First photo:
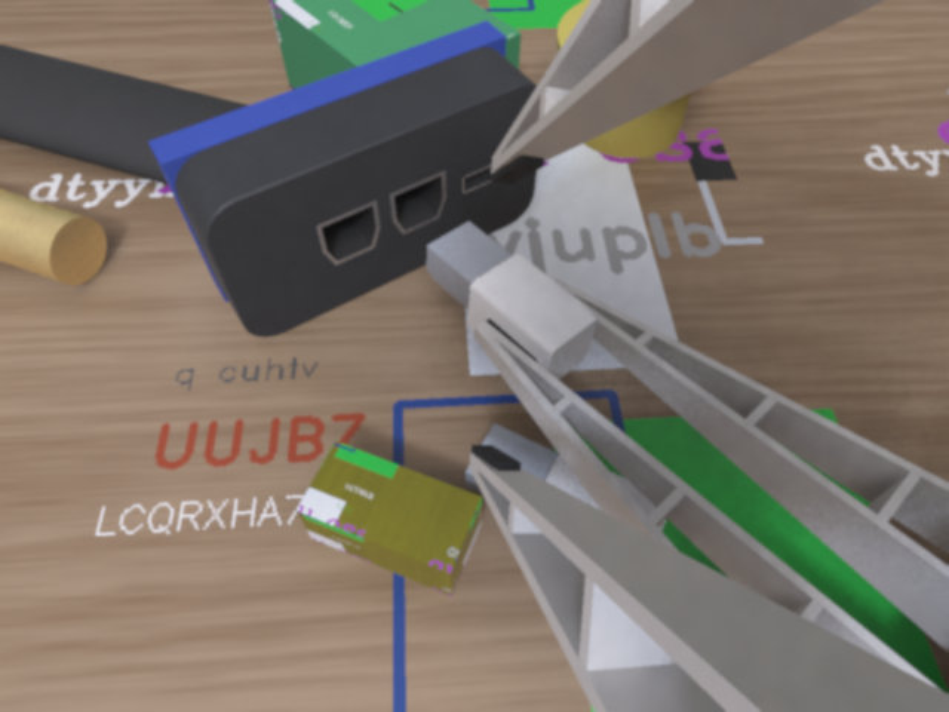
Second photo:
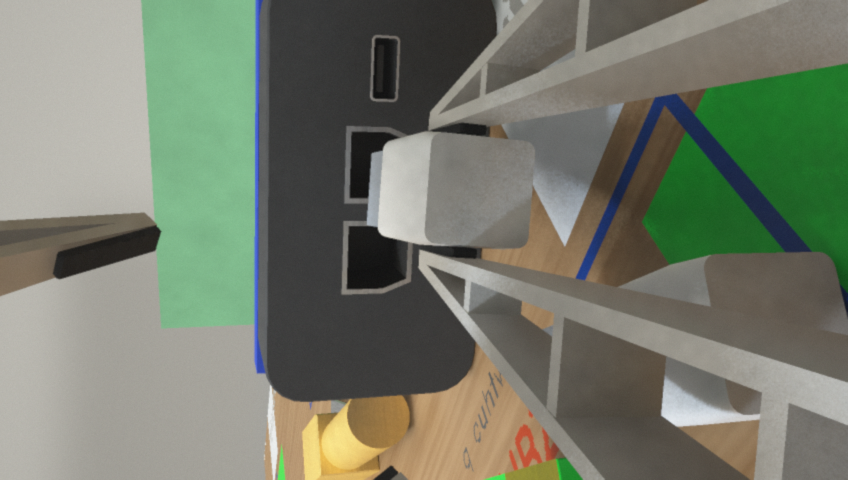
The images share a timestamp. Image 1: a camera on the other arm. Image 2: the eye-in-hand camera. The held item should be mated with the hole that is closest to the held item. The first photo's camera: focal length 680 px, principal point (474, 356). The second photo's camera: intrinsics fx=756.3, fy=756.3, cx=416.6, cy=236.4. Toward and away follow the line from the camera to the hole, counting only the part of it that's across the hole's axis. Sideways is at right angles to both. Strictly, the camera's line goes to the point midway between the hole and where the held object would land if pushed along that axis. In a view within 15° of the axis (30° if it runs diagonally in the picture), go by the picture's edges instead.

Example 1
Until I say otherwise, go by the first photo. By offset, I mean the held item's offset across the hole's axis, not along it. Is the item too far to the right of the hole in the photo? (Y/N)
N
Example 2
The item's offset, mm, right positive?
-2 mm
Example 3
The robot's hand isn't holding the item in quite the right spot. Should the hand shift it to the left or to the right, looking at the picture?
It should shift it to the right.
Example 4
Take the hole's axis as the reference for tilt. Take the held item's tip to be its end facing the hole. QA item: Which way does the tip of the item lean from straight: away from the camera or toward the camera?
The tip leans 4° toward the camera.
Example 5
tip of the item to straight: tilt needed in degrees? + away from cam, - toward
+4°
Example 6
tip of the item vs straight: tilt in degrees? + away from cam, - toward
-4°
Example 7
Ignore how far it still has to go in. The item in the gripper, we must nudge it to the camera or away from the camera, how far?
Away from the camera, 1 mm.
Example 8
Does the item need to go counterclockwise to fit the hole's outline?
Yes
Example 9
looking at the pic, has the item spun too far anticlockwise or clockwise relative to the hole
clockwise
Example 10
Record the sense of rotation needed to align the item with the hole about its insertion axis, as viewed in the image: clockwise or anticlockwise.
anticlockwise
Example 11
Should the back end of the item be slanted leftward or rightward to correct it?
It should be slanted leftward.
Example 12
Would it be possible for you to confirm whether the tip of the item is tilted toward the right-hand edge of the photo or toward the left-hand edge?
It is tilted toward the left-hand edge.
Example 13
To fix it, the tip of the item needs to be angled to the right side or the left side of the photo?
It needs to be angled to the right side.
